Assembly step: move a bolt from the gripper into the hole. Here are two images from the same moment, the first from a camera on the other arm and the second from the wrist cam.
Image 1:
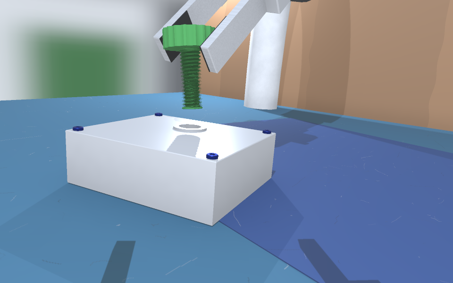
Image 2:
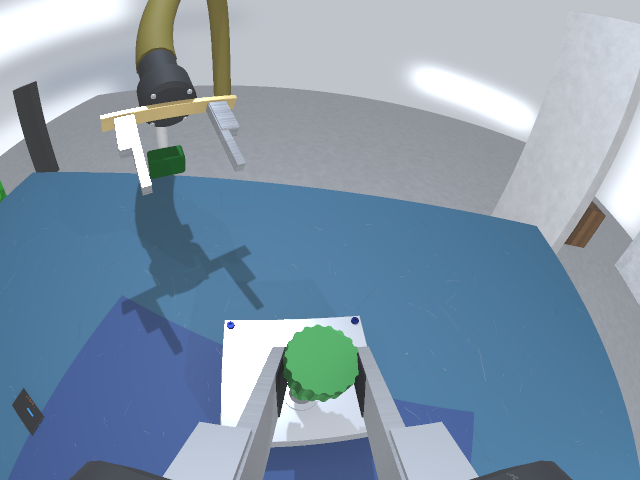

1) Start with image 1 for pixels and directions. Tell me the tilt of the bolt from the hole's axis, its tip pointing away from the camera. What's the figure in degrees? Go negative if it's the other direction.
-5
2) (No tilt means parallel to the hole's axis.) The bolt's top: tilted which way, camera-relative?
Away from the camera.
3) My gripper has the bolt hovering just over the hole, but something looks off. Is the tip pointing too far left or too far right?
Too far right.
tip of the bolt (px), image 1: [192, 108]
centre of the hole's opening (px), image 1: [190, 126]
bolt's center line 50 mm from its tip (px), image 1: [189, 39]
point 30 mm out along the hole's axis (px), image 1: [191, 86]
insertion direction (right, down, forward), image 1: [-0.07, 0.97, 0.23]
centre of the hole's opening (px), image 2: [301, 393]
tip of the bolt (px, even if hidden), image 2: [302, 389]
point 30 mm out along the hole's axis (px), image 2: [303, 379]
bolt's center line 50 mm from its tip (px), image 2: [320, 363]
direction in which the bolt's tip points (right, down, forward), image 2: [-0.24, 0.70, 0.67]
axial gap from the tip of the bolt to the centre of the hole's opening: 13.2 mm
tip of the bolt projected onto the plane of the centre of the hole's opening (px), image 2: [300, 395]
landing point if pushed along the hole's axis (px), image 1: [191, 126]
